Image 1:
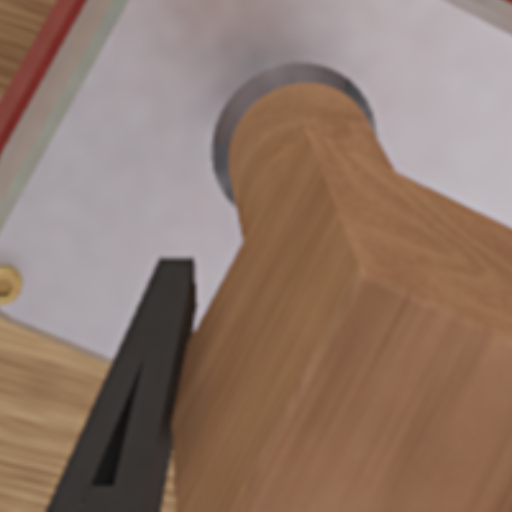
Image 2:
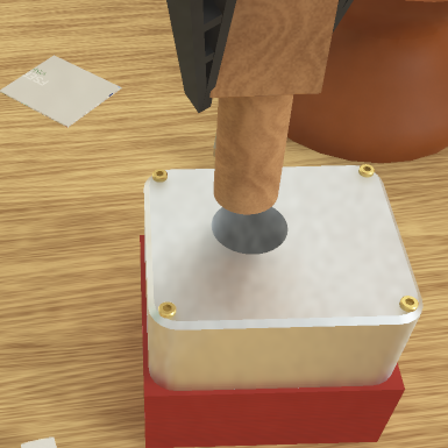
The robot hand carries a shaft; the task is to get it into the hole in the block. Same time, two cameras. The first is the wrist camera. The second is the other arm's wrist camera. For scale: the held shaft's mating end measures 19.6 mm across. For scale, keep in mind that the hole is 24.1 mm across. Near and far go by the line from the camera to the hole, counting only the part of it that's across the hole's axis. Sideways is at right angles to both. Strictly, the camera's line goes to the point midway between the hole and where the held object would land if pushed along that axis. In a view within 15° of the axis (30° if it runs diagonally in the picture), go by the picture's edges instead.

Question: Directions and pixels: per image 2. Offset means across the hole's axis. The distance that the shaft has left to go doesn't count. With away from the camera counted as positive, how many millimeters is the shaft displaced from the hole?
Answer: 1.8 mm

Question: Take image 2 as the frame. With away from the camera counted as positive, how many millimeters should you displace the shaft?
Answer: -1.8 mm

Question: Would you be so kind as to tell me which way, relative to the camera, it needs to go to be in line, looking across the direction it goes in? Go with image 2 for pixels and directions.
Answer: Toward the camera

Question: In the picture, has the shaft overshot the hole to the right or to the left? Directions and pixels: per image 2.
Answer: It has overshot to the left.

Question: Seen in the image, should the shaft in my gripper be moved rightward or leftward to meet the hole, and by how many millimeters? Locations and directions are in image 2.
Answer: Rightward, 2.7 mm
